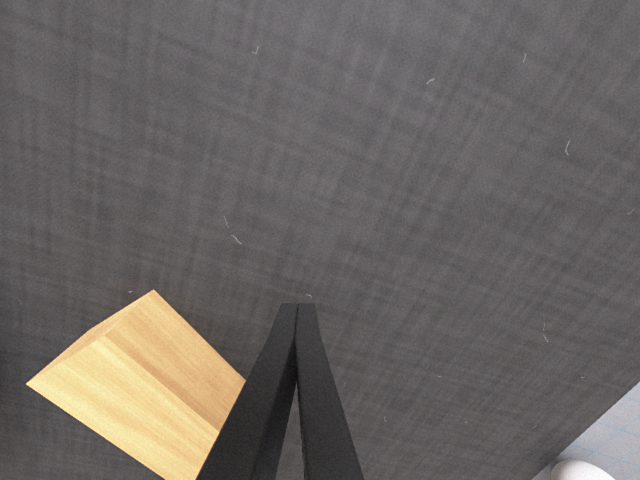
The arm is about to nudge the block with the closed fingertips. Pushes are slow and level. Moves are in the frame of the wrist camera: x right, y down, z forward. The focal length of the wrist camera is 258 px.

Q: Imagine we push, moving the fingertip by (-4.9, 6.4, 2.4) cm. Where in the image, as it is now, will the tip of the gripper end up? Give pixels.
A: (201, 442)

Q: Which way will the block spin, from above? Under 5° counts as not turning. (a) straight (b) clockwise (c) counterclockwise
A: b

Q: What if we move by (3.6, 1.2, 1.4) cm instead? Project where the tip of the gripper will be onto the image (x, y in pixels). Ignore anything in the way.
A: (382, 343)

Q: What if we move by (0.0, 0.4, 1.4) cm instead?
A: (301, 325)

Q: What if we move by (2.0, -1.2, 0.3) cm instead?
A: (348, 295)
